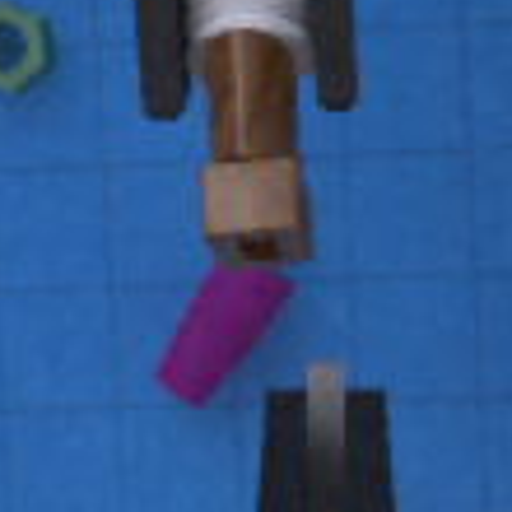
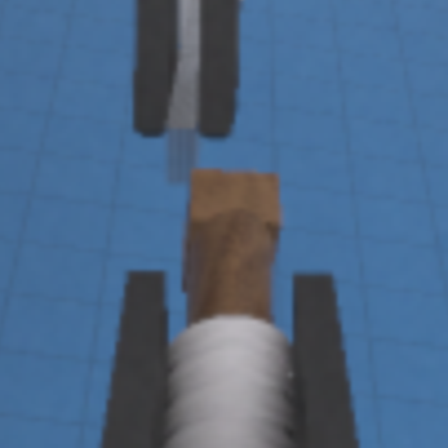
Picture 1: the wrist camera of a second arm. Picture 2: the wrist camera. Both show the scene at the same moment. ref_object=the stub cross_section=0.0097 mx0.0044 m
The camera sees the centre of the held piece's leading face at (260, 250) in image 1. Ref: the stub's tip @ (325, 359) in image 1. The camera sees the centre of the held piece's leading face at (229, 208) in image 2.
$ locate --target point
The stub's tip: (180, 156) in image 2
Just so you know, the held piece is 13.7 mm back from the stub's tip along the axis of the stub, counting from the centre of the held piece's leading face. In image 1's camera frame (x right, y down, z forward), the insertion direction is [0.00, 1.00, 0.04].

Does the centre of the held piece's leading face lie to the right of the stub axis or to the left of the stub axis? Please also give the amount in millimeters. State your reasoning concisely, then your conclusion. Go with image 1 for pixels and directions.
Leading end at (260, 250), stub at (325, 359)
Gap along the axis ≈ 13.7 mm
Pushed straight on, it lands at (260, 359)
Its miss has a component of 65.3 px left
Scale that way ≈ 7.99 px/mm
Offset = 65.3 / 7.99 = 8.2 mm
Answer: 8.2 mm left
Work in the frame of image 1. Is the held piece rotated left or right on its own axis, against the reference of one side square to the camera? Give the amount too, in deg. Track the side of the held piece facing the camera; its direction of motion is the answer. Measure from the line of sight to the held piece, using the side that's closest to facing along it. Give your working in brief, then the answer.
Across its leading end, its midline runs from (212, 254) to (308, 246)
Square to the camera, that would run from (211, 252) to (309, 247)
So it's rolled about 7° left
Answer: 7 degrees left
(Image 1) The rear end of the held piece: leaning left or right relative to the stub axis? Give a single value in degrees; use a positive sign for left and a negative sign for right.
3
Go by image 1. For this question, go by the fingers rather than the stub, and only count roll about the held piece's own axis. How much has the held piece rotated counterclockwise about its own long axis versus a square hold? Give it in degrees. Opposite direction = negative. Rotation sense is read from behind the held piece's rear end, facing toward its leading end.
-5
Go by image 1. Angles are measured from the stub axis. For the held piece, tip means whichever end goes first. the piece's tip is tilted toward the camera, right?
yes
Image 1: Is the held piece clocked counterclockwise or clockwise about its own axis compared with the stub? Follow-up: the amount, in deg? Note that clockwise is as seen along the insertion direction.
5 degrees clockwise
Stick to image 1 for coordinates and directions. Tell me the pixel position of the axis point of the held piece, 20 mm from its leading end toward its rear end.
(252, 100)
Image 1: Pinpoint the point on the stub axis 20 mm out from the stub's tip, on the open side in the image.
(325, 199)
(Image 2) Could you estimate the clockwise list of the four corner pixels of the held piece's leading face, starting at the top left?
(191, 166), (280, 171), (266, 247), (182, 242)
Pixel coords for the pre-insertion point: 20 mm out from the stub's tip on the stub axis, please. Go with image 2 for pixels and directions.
(167, 231)
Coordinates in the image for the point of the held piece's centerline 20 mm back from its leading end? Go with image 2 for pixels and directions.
(229, 328)
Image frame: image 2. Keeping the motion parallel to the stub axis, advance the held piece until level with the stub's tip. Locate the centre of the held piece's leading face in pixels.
(235, 158)
